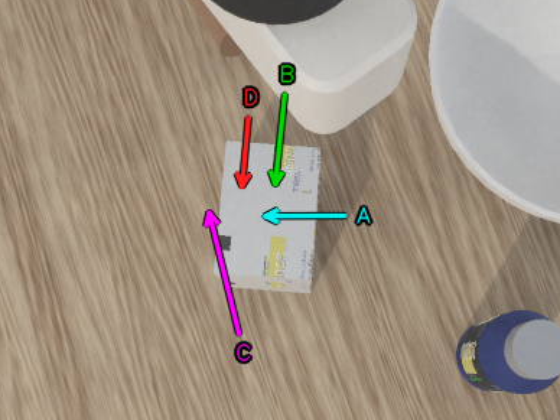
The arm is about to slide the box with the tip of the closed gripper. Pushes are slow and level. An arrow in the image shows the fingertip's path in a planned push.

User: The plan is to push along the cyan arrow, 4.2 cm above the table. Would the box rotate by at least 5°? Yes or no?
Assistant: No
